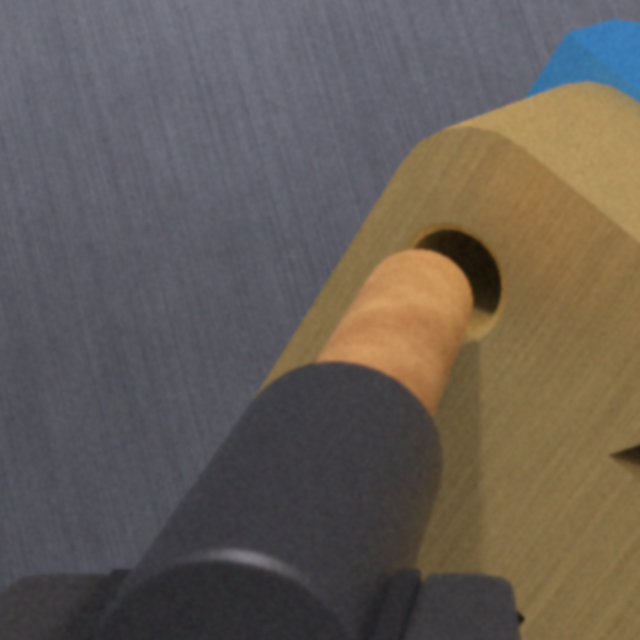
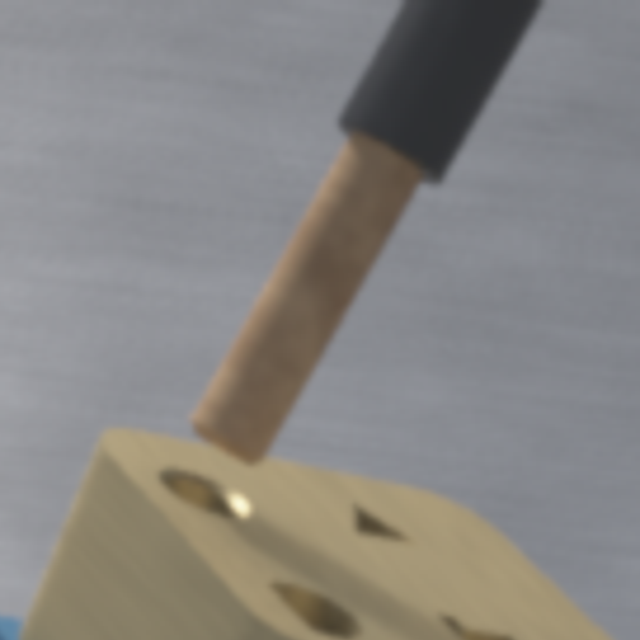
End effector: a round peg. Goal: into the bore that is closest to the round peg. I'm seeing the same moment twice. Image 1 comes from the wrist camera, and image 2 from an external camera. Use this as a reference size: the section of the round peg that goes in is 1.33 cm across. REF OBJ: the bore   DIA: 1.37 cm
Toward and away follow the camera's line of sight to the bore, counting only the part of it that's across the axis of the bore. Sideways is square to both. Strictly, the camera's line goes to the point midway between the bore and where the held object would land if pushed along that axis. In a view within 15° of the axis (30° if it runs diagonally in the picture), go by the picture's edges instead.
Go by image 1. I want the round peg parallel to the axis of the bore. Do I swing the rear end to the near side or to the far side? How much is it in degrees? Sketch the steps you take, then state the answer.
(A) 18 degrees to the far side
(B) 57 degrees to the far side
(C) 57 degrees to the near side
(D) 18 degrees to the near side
Tip at (419, 299)
50 mm back along its center line: (342, 452)
If it were straight, that would be at (162, 443)
The difference has a component of 130.8 px to the near side
At about 8.59 px/mm, that's 130.8 / 8.59 = 15.2 mm
Its rear end leans asin(15.2 / 50) = 18° that way, so its tip points to the far side
So: A
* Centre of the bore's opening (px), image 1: (449, 283)
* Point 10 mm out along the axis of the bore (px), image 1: (410, 305)
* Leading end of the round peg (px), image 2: (221, 449)
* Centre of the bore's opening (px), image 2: (203, 493)
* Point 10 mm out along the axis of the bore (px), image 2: (228, 437)
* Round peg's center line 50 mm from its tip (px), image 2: (382, 165)
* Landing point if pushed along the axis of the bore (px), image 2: (203, 492)
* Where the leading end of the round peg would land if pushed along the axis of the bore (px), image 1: (449, 282)
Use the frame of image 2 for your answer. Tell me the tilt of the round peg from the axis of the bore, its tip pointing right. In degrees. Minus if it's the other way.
-6
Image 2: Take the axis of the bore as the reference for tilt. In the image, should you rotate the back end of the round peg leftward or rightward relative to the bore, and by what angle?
Leftward, 6°
